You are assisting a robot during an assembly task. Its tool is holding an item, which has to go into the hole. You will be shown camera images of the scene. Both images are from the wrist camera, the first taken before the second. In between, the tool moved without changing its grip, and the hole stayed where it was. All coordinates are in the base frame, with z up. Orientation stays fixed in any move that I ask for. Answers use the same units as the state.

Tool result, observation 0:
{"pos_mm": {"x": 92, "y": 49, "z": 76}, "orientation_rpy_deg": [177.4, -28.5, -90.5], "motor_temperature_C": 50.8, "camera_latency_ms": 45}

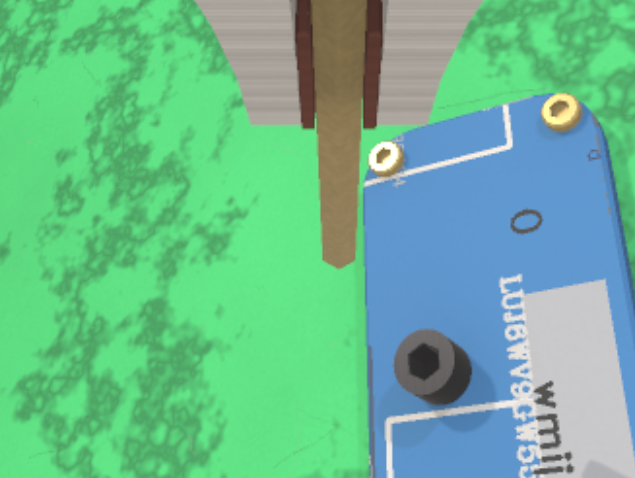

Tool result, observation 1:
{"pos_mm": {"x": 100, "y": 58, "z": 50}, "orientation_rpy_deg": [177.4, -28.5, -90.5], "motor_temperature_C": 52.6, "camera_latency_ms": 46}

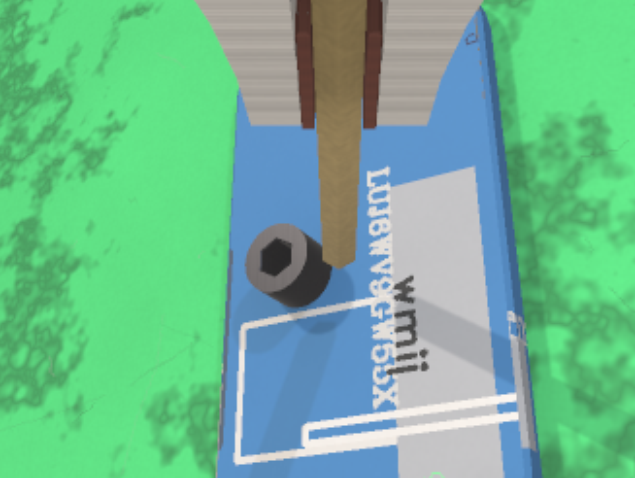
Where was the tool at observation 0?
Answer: {"x": 92, "y": 49, "z": 76}

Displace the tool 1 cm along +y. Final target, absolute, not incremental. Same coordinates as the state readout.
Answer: {"x": 100, "y": 68, "z": 50}
